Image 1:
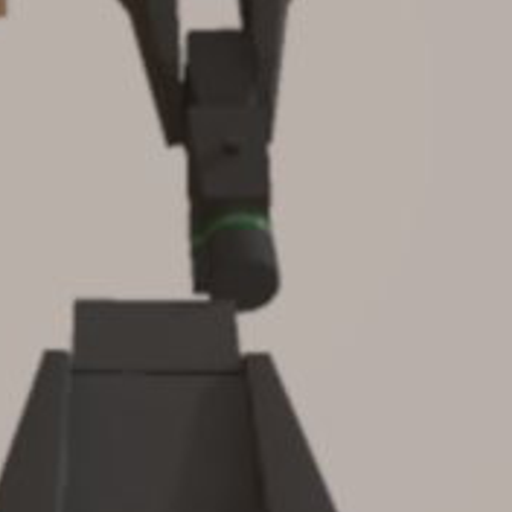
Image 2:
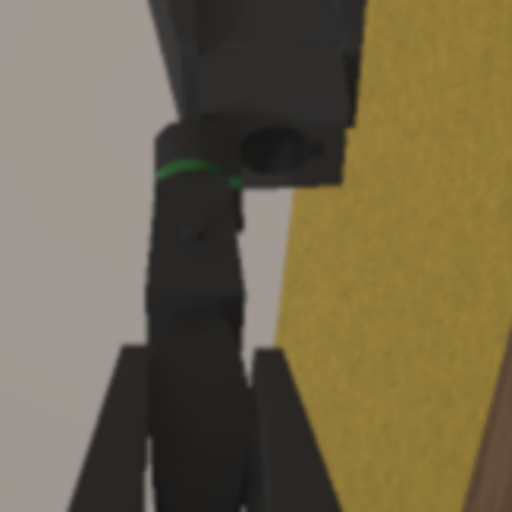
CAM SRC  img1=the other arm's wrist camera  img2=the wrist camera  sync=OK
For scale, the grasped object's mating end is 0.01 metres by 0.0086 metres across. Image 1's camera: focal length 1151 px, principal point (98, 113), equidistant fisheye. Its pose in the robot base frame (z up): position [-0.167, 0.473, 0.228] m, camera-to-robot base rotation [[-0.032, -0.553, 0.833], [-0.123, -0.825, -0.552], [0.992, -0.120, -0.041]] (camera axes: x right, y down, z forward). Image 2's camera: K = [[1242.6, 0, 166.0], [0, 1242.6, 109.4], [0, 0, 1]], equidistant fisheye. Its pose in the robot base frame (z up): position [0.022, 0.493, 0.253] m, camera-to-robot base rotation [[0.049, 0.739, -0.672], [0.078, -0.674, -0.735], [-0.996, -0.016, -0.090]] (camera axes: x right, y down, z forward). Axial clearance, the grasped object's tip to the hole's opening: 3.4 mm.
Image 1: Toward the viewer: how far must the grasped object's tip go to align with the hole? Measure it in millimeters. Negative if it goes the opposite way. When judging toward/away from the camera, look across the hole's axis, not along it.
-5.0
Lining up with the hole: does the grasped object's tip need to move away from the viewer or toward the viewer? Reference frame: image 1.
away
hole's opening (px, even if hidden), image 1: (152, 347)
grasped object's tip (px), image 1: (243, 287)
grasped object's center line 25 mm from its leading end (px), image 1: (226, 155)
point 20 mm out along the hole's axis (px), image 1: (149, 234)
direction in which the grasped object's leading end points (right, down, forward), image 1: [-0.01, 0.56, -0.83]
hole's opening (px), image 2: (274, 151)
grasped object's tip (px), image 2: (190, 142)
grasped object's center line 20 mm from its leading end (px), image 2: (193, 283)
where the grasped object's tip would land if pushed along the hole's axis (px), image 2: (189, 120)
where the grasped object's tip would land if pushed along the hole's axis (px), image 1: (245, 308)
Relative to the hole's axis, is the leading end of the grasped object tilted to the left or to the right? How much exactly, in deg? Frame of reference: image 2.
0°
